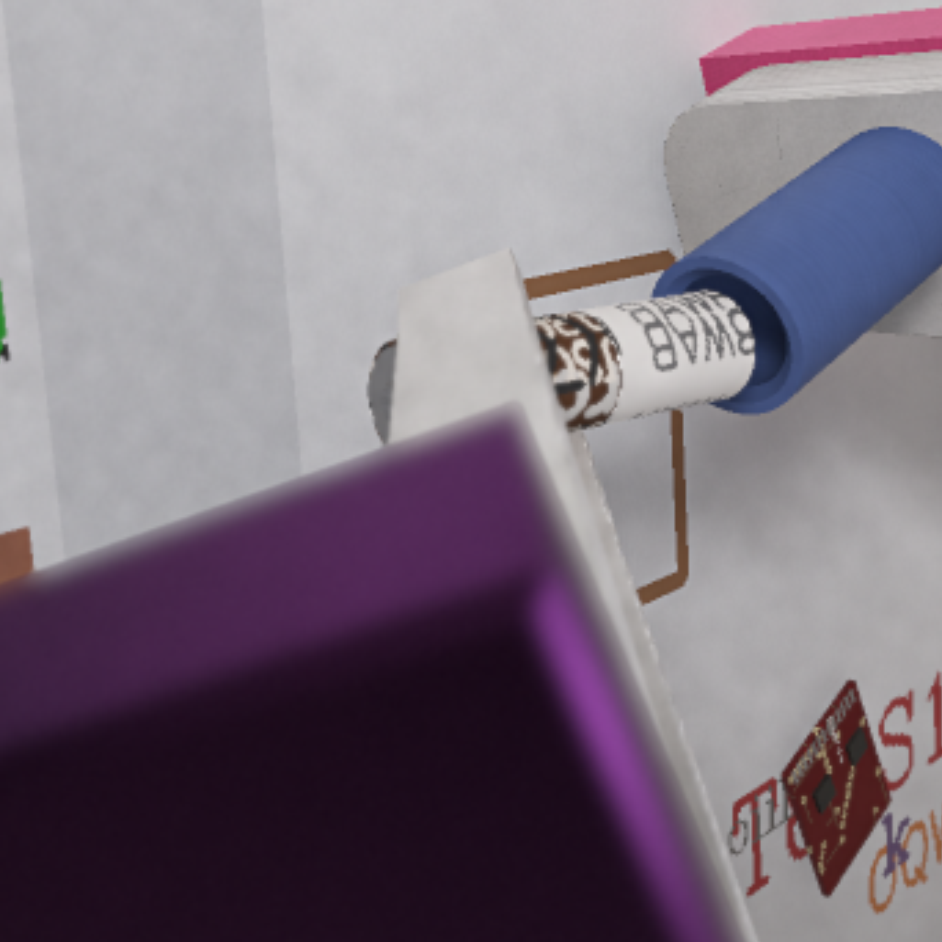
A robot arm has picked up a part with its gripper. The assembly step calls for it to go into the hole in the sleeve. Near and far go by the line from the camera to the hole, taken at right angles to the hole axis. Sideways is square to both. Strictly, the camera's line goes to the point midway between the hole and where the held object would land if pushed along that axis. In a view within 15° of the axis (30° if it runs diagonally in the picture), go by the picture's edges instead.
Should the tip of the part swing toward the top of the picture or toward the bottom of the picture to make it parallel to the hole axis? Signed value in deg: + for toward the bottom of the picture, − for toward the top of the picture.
-19
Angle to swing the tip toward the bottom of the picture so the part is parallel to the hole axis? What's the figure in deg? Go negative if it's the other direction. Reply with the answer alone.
-19
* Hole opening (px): [723, 336]
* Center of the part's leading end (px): [713, 344]
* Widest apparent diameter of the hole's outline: 126 px
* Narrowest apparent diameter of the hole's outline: 91 px
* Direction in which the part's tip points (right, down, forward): [0.83, -0.12, 0.54]
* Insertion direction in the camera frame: [0.70, -0.43, 0.57]
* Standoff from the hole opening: 2 mm
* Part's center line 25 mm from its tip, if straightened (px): [597, 436]
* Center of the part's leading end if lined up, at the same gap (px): [713, 344]
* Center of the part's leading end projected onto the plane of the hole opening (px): [723, 337]
